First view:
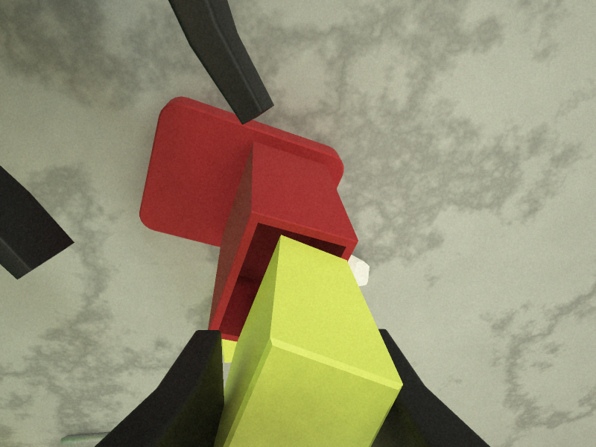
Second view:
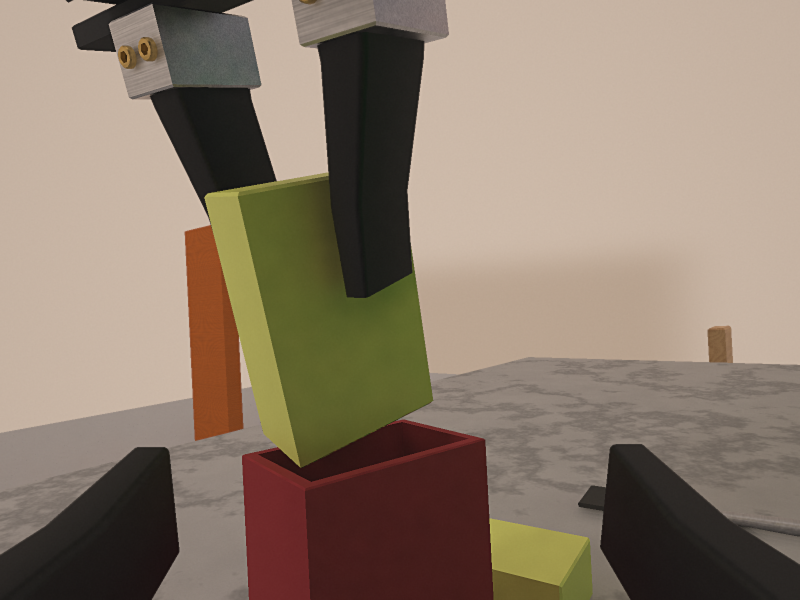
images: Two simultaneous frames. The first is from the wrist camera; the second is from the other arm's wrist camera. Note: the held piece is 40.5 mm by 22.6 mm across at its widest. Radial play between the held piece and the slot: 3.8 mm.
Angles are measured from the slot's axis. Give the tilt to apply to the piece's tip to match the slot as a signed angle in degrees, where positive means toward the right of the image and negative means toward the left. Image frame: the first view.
-3°
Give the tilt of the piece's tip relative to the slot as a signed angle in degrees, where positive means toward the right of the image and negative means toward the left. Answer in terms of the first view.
+3°
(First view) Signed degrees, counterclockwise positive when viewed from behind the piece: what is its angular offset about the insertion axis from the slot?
-2
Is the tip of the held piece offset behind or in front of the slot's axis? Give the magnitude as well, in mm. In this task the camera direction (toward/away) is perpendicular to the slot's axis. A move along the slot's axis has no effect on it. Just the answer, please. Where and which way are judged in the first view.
1.2 mm in front
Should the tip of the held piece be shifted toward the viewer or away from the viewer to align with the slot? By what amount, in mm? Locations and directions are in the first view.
1.2 mm away
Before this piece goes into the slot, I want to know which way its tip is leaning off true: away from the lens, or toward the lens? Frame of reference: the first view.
Away from the lens
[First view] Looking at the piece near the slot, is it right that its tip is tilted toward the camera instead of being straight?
No
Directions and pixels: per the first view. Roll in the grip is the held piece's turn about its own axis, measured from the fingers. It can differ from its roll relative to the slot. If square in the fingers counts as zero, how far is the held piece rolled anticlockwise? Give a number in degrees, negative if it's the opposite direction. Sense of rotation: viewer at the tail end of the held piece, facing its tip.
-22
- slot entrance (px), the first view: (278, 291)
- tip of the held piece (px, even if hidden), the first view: (290, 302)
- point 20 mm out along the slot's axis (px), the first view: (281, 335)
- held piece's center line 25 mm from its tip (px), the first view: (290, 341)
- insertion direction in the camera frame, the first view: [-0.09, -0.50, 0.86]
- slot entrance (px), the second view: (365, 446)
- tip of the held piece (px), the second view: (350, 419)
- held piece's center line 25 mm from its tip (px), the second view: (333, 333)
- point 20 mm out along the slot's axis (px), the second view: (361, 372)
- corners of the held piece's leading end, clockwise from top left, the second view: (267, 436), (386, 382), (429, 403), (302, 467)
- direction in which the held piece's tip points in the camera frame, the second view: [0.15, 0.95, 0.28]
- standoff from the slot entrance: 7.2 mm
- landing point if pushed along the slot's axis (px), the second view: (351, 446)
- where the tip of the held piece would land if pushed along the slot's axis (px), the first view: (288, 288)
